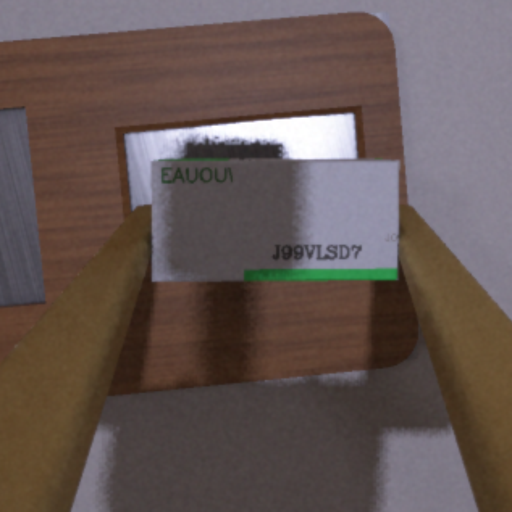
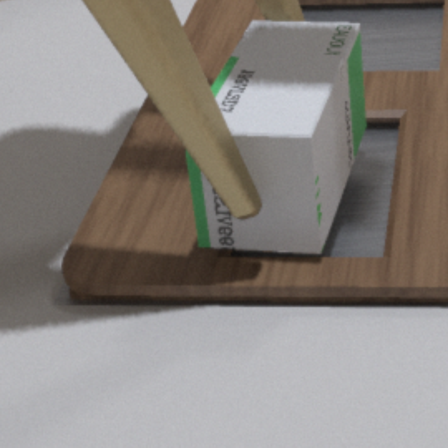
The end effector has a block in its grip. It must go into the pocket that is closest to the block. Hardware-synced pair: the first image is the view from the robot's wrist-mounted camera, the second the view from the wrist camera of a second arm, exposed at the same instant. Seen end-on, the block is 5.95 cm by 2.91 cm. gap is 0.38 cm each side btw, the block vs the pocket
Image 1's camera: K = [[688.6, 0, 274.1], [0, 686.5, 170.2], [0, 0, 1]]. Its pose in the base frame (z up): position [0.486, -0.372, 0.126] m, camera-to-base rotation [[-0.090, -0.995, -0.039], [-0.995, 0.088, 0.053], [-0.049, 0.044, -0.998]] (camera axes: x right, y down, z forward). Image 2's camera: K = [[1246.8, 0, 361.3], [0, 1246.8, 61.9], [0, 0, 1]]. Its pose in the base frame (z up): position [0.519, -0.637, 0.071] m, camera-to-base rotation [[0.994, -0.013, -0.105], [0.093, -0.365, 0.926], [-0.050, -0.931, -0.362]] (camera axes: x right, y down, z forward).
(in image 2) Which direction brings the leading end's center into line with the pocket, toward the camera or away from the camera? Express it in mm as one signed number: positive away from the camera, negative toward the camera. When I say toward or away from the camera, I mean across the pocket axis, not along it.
5.6

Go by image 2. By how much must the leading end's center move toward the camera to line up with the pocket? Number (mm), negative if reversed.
-5.6

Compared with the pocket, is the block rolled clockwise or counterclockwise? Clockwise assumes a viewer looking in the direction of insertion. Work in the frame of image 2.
clockwise

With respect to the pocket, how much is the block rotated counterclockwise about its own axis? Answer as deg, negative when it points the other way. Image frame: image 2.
-5

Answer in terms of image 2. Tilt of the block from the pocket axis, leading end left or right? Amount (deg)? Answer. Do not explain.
0°
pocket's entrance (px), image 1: [245, 186]
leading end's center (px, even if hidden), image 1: [271, 209]
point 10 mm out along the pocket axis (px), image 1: [245, 188]
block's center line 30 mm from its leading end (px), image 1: [276, 220]
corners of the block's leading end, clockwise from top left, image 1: [168, 160], [374, 160], [373, 257], [169, 258]
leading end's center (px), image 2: [289, 183]
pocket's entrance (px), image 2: [321, 176]
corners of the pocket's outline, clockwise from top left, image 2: [270, 114], [400, 113], [382, 252], [226, 252]
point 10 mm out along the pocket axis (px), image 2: [318, 142]
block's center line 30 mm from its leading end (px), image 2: [278, 77]
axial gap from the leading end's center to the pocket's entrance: 2.2 mm
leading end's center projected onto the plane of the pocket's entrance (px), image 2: [289, 191]
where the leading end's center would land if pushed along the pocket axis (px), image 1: [271, 208]

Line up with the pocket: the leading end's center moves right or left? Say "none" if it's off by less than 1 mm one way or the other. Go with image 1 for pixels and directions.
left

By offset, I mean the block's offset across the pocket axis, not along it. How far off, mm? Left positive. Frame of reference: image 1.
-7.6 mm
